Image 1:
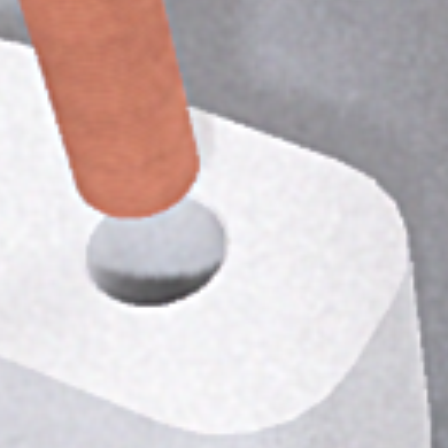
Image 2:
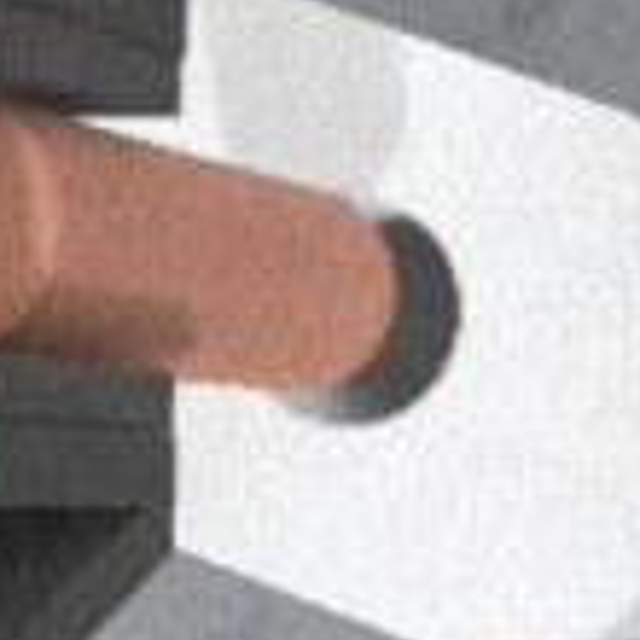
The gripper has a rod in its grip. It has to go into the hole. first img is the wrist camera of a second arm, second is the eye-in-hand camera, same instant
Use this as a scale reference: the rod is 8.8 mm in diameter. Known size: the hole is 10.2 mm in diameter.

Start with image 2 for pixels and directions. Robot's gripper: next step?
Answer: It's lined up and straight, so push it straight in.
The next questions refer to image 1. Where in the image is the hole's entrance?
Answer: (155, 246)
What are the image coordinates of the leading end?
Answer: (138, 174)
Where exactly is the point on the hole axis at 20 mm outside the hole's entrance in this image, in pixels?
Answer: (106, 65)
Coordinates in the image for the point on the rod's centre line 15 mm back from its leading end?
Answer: (99, 31)
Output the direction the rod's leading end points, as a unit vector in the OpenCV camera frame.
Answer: [0.04, 0.58, 0.81]
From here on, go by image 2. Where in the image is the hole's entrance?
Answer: (347, 310)
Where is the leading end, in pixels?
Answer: (299, 290)
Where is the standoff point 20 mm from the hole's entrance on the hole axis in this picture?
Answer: (216, 285)
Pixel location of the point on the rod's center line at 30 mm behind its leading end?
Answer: (68, 246)
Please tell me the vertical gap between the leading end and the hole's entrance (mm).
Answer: 7.8 mm
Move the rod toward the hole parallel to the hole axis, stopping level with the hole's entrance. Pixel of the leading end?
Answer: (346, 300)
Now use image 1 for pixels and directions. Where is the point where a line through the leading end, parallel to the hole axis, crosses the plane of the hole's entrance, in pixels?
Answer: (155, 241)
